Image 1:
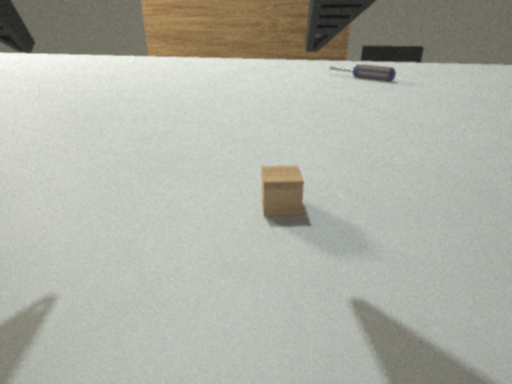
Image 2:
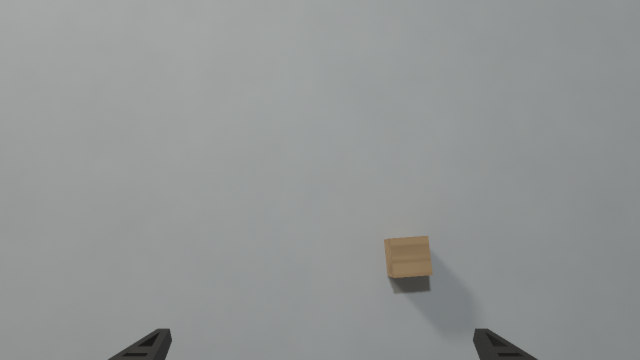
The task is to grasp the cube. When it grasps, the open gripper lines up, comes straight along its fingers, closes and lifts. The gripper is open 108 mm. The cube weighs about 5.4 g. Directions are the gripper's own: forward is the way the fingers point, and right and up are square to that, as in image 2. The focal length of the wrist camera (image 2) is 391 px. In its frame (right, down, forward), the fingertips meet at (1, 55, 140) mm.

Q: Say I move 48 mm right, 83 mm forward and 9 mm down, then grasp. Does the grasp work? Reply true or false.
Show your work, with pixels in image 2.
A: Open fingertips: (311, 231) and (504, 231)
Their height above the table: 14 mm
Way in: clear.
The fingers overlap it by 11 mm from their tips.
Width at the pads: 20 mm
Once gripped, the pads press on it head-on.
Weight: about 5.4 g
Center of mass: (407, 256)
The pads can hold that.
Answer: true
